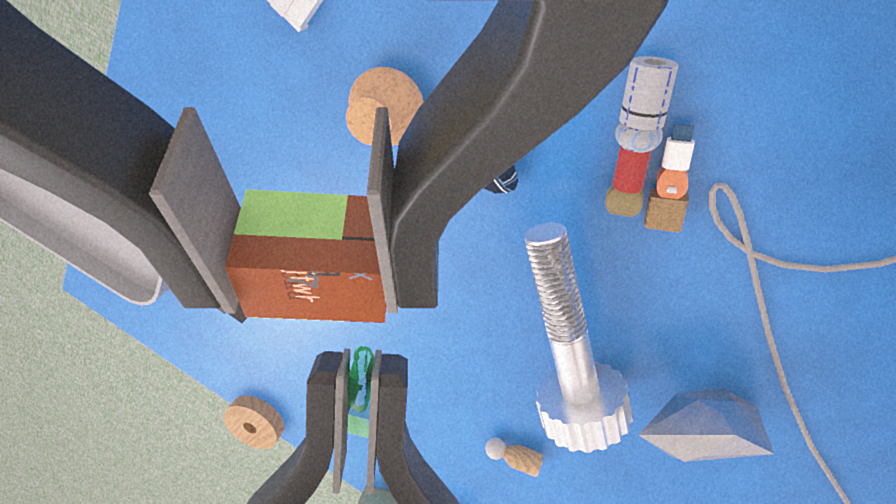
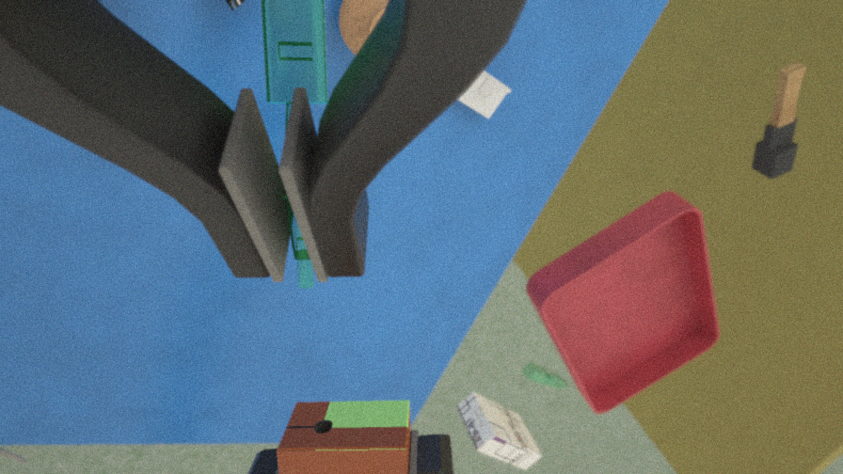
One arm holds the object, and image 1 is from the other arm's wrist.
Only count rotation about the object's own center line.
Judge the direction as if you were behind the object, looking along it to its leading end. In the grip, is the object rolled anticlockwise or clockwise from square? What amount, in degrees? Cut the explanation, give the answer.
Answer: Anticlockwise, 12°
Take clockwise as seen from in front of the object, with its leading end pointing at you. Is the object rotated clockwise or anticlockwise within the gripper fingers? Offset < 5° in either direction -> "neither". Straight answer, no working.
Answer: Clockwise
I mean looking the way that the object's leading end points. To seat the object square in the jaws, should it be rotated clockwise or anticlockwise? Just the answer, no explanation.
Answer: Clockwise
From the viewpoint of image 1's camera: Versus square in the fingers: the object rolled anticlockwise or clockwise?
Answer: Clockwise
